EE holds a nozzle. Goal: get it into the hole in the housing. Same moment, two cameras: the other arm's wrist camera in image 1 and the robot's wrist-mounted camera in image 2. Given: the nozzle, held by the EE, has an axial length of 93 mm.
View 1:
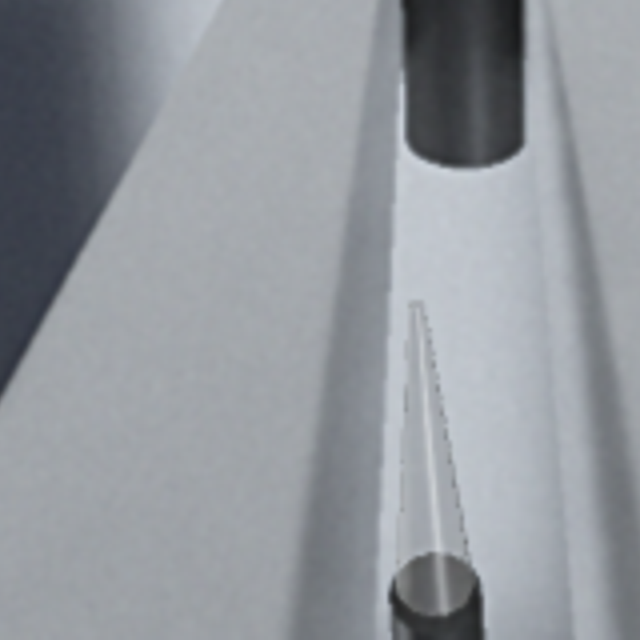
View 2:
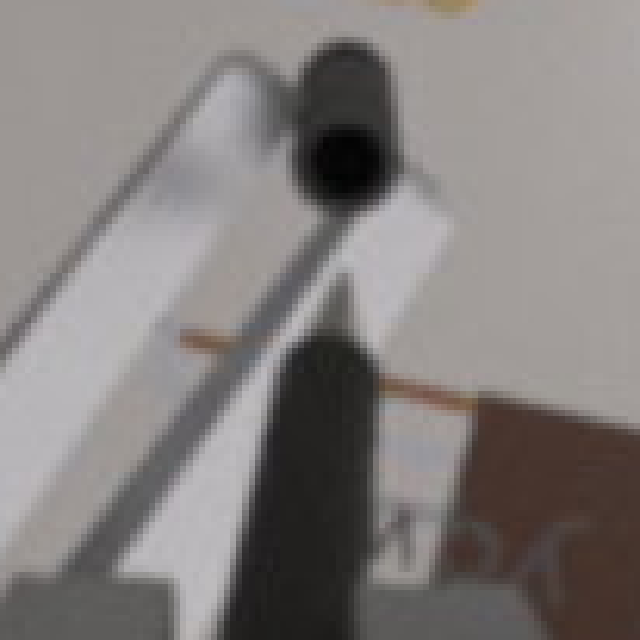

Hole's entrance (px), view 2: [345, 162]
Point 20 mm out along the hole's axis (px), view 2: [346, 230]

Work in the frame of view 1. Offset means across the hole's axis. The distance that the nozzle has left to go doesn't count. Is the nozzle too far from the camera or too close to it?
Too close to the camera, by 5.3 mm.

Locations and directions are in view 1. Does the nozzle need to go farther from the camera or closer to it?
Farther from the camera, by 5.3 mm.
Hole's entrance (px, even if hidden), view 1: [465, 135]
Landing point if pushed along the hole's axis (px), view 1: [413, 177]
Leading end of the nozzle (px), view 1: [416, 304]
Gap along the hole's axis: 9.9 mm
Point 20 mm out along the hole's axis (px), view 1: [470, 375]

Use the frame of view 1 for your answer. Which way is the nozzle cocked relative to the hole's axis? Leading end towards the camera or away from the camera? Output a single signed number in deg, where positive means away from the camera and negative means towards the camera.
1
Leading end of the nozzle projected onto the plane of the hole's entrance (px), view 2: [343, 241]
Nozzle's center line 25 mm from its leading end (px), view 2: [326, 391]

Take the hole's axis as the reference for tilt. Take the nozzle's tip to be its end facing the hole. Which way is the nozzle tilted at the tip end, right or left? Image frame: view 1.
Left
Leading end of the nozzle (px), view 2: [343, 277]
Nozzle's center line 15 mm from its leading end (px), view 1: [428, 491]
